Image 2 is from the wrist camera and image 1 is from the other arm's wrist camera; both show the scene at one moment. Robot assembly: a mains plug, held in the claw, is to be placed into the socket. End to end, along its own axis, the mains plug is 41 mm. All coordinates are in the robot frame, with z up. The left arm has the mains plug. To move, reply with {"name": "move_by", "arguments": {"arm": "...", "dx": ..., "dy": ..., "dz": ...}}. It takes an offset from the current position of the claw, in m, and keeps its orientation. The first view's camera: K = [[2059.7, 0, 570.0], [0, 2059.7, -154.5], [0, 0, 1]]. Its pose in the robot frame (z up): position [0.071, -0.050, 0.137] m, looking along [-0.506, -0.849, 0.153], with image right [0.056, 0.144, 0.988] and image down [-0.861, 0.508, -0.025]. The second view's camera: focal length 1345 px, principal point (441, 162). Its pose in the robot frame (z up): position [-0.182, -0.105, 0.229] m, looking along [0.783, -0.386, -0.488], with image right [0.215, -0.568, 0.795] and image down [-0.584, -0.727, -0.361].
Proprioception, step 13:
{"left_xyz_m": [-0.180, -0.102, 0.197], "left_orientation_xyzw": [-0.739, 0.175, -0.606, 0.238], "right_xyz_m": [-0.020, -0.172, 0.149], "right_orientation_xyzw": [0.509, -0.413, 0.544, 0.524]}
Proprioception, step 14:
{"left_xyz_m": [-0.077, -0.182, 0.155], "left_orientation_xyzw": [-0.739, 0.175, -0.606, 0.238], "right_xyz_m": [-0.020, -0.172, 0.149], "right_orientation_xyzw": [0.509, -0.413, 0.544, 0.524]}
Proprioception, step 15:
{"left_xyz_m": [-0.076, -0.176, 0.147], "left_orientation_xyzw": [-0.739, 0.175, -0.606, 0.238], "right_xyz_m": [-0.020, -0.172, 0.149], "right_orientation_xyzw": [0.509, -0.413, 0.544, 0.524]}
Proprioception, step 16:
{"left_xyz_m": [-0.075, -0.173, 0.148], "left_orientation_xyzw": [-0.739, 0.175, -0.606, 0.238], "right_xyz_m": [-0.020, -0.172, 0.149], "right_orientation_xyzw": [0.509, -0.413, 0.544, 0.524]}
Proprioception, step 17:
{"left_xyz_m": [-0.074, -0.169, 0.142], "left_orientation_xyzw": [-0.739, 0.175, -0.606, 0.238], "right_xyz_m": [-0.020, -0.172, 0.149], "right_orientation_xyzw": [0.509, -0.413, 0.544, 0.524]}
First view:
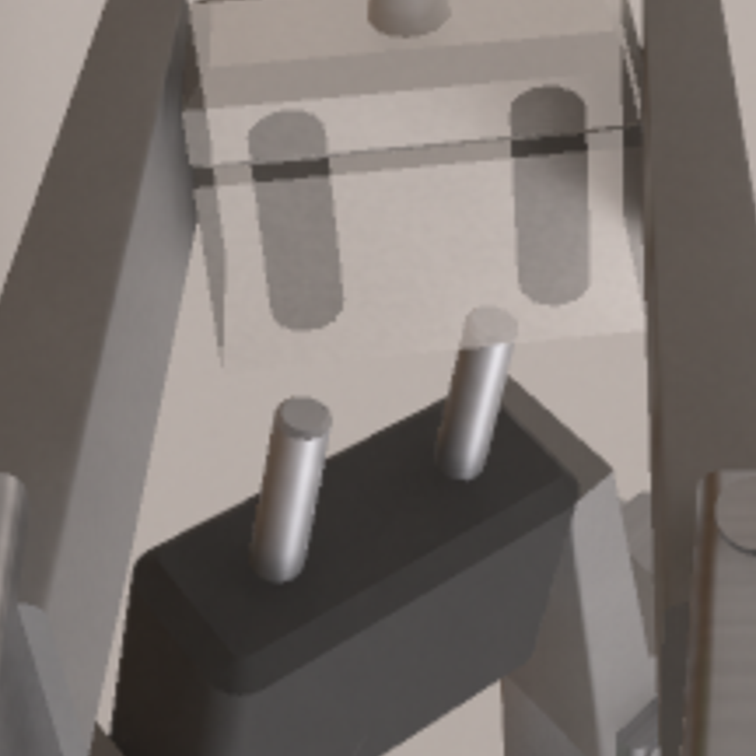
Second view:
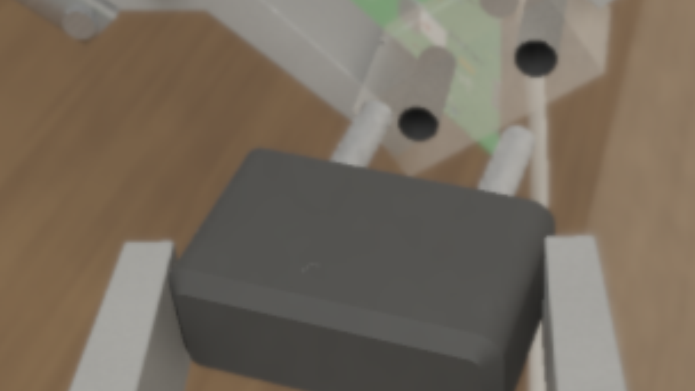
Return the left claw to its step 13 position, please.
{"name": "move_by", "arguments": {"arm": "left", "dx": -0.106, "dy": 0.067, "dz": 0.055}}
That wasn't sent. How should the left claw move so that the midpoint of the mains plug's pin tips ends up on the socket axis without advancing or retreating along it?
{"name": "move_by", "arguments": {"arm": "left", "dx": 0.000, "dy": -0.001, "dz": 0.003}}
